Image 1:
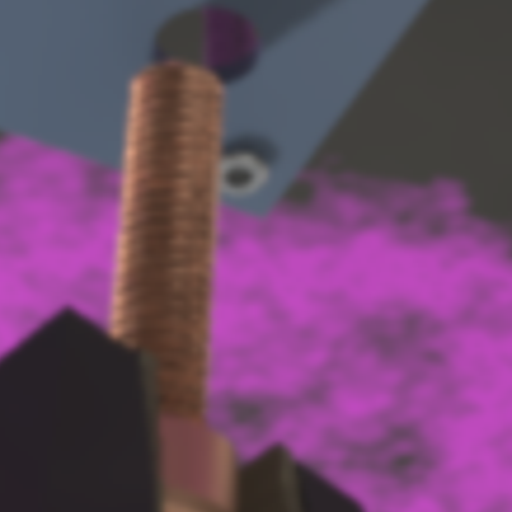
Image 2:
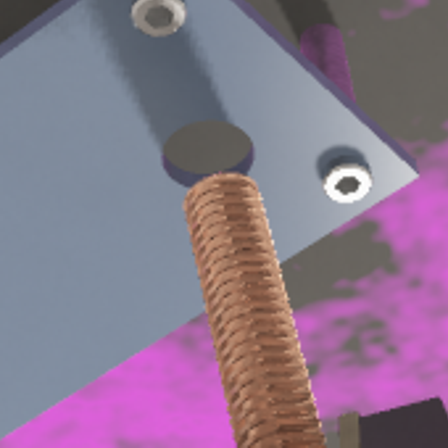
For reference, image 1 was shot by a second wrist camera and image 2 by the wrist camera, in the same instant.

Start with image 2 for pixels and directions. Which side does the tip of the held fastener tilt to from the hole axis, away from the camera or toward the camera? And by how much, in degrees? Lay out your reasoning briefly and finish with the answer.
Tip at x=220, y=195
20 mm back along its center line: x=263, y=375
If it were straight, that would be at x=233, y=358
The difference has a component of 23.3 px away from the camera
At about 7.44 px/mm, that's 23.3 / 7.44 = 3.1 mm
Its tail end leans asin(3.1 / 20) = 9° that way, so its tip points toward the camera
Answer: toward, 9°
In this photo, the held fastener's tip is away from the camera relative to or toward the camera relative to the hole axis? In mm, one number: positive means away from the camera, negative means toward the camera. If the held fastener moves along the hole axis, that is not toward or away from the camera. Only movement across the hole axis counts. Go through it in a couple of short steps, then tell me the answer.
Image 2: tip at x=220, y=195, hole at x=208, y=155
Image 1: tip at x=177, y=86, hole at x=207, y=47
Let g be the gap along the axis, d the offset away from image 2's camera, and s the offset to the right in image 2
s ≈ 0.9 mm
In image 2 it looks 4.0 mm out along the axis: 0.69 g + 0.73 d = 4.0
In image 1 it looks -2.7 mm across the axis (right is positive): -0.9 d + 0.43 s = -2.7
Solving: g = 2.2 mm, d = 3.4 mm
Answer: 3.4
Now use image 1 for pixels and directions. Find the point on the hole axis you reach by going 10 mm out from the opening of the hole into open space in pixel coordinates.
x=211, y=135
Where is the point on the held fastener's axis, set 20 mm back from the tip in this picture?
x=162, y=307
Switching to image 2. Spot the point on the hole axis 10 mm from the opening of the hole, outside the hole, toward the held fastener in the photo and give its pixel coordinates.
x=213, y=229
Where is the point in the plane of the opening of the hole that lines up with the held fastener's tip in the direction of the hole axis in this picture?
x=219, y=179
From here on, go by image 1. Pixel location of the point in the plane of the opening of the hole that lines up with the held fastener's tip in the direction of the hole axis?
x=177, y=67
